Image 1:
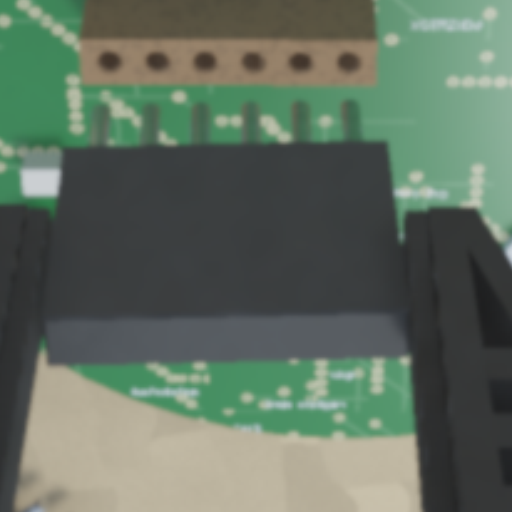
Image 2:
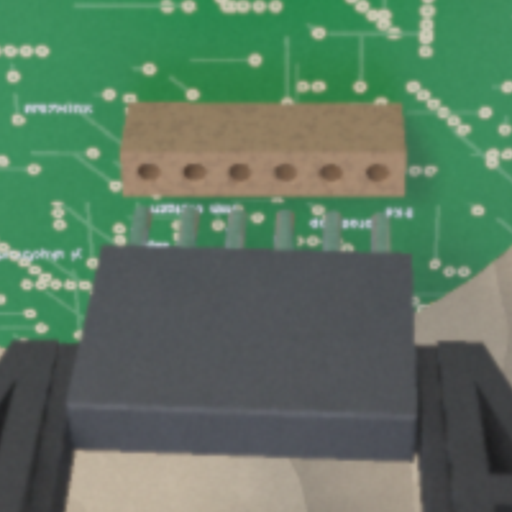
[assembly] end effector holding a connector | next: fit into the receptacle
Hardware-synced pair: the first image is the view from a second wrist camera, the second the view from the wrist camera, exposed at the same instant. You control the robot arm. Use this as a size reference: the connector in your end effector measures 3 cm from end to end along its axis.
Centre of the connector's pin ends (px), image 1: (225, 109)
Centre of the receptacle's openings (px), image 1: (228, 62)
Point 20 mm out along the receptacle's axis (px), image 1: (221, 197)
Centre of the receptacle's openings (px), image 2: (263, 174)
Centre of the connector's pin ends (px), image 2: (261, 216)
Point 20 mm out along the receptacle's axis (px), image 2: (258, 299)
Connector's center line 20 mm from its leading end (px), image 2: (248, 352)
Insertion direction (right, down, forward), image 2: [0.01, -0.50, 0.87]
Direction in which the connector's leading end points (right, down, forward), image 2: [0.05, -0.50, 0.86]
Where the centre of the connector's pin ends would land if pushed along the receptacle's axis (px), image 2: (263, 173)
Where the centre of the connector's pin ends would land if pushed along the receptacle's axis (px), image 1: (228, 63)
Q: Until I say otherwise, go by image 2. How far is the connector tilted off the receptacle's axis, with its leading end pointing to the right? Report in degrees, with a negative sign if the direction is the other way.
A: 2
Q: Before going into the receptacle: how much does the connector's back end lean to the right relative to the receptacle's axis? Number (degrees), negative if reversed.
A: -2
